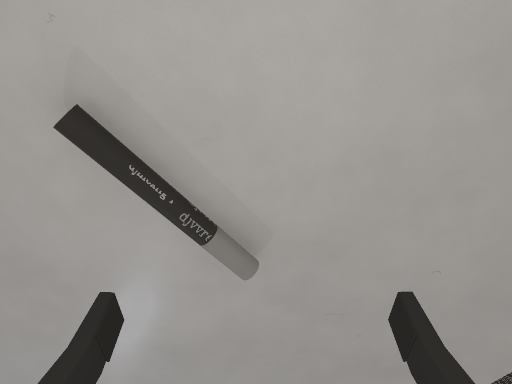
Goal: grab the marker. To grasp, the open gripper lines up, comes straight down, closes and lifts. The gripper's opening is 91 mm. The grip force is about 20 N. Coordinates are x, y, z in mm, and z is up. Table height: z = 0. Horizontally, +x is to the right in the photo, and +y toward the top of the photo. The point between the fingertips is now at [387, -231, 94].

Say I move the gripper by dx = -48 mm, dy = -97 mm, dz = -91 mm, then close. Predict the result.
The fingers miss it, and close on air.

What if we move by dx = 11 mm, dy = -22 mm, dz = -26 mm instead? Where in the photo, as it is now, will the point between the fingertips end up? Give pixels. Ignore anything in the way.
[280, 288]

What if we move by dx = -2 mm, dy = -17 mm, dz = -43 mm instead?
[251, 251]
